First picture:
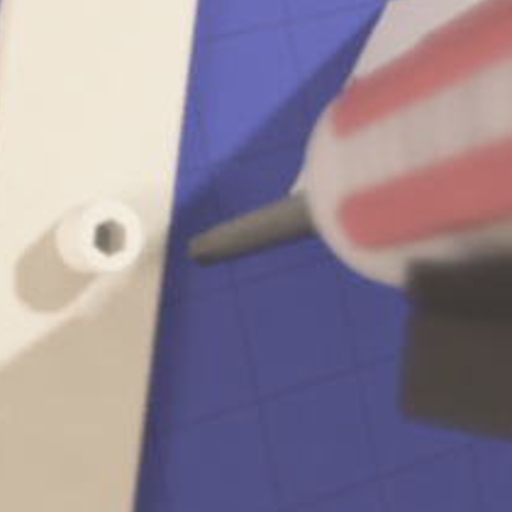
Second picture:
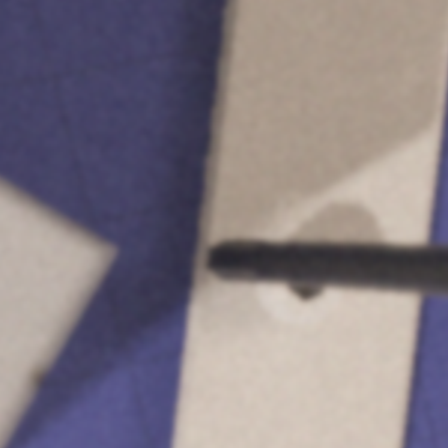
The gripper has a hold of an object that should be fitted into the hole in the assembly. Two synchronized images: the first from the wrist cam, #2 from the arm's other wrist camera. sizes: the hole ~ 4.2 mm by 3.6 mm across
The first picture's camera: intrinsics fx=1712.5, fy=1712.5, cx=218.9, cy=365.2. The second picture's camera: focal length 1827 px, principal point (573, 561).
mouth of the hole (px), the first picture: (110, 237)
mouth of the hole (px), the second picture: (307, 280)
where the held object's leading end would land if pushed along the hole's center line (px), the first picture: (184, 249)
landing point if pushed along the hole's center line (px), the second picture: (215, 263)
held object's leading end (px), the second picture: (223, 260)
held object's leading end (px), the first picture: (203, 250)
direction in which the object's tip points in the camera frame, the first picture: [-0.20, 0.00, 0.98]
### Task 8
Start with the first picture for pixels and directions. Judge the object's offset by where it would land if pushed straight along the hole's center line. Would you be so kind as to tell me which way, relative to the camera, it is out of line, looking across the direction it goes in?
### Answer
Away from the camera
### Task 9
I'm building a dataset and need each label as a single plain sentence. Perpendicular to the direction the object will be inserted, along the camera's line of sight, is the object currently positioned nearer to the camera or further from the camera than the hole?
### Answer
It is positioned further from the camera.
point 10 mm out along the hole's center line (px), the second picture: (329, 272)
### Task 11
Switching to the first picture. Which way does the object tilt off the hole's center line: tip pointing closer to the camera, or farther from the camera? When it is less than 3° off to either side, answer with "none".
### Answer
farther
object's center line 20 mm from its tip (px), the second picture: (327, 264)
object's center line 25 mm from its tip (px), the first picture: (258, 231)
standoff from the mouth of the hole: 4.6 mm
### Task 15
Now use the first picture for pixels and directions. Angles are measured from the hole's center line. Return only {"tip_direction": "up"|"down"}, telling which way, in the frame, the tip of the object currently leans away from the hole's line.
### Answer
{"tip_direction": "down"}
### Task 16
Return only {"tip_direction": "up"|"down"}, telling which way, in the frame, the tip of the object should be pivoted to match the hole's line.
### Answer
{"tip_direction": "up"}
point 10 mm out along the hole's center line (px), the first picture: (151, 239)
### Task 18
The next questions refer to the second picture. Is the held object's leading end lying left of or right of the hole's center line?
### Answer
left
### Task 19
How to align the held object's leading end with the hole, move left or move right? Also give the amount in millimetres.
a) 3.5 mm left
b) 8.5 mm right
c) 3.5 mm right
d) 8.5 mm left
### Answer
b
